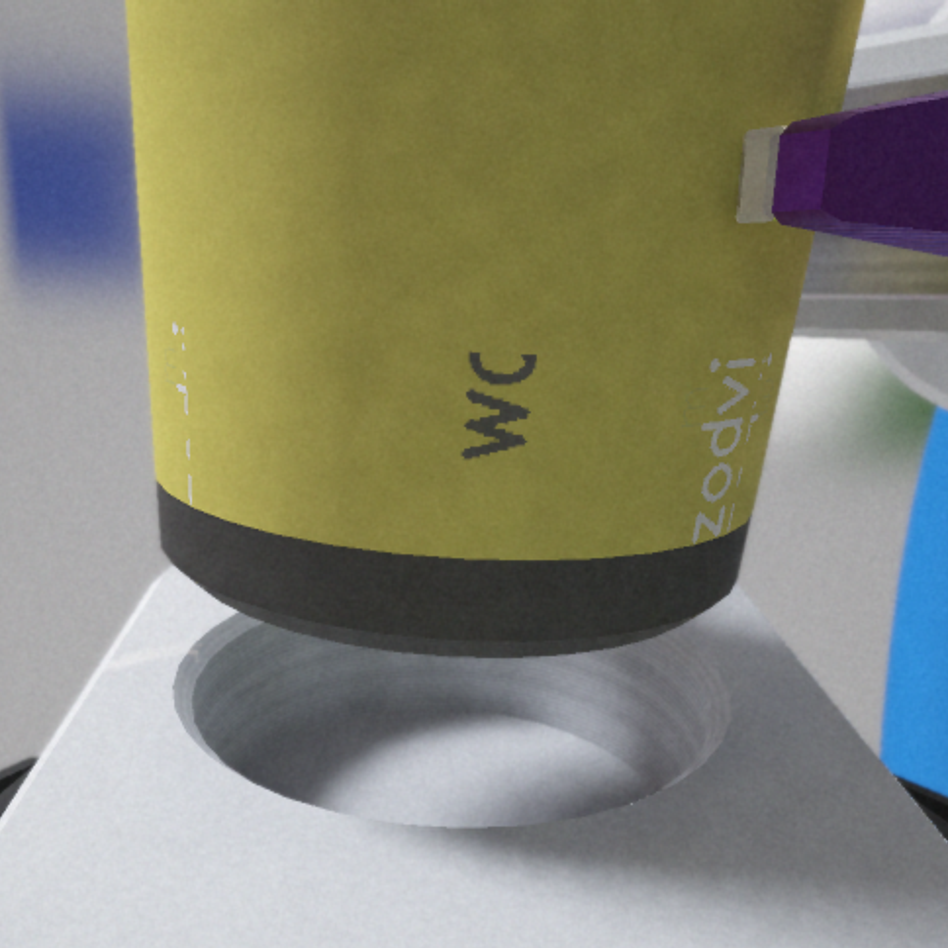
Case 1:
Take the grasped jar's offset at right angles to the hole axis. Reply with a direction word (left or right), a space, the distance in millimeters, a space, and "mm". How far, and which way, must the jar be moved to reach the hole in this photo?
right 0.7 mm

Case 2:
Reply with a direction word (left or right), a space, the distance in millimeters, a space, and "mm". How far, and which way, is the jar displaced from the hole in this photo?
left 0.7 mm

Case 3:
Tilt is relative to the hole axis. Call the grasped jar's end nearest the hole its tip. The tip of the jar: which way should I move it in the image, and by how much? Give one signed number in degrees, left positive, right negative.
-2°

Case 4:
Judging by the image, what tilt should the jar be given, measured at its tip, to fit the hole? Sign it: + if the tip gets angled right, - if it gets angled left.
2°

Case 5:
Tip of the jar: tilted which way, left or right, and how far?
2° to the left

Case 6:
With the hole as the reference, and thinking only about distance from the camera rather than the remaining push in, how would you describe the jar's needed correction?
Further from the camera

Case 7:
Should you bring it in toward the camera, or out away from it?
Out away from it

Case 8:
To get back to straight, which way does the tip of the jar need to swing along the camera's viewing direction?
Away from the camera
